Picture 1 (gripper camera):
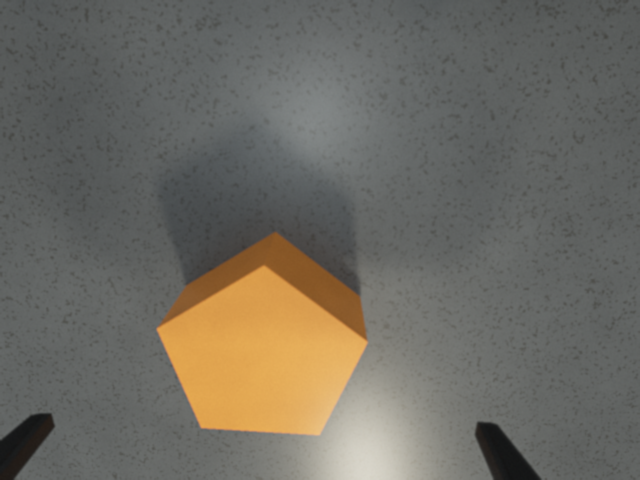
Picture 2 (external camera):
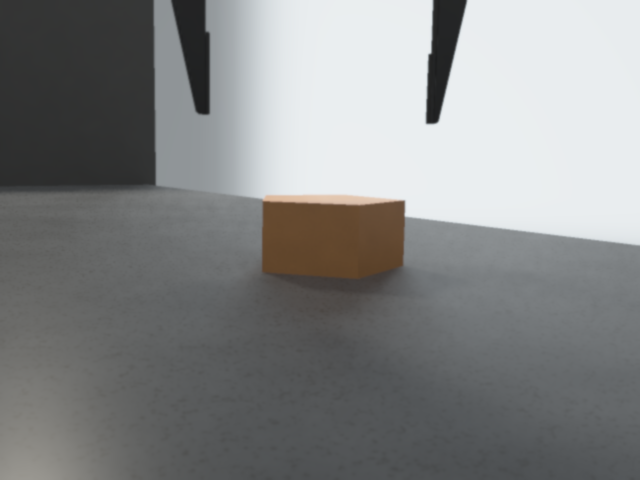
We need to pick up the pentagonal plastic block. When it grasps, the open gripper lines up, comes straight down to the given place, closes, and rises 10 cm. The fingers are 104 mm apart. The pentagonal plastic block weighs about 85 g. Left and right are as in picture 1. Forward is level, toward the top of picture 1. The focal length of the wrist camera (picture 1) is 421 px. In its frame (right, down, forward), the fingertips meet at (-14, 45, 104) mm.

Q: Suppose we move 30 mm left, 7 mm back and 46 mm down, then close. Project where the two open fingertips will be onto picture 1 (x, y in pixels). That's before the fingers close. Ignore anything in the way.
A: (52, 337) and (343, 342)

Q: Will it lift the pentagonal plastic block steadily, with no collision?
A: No
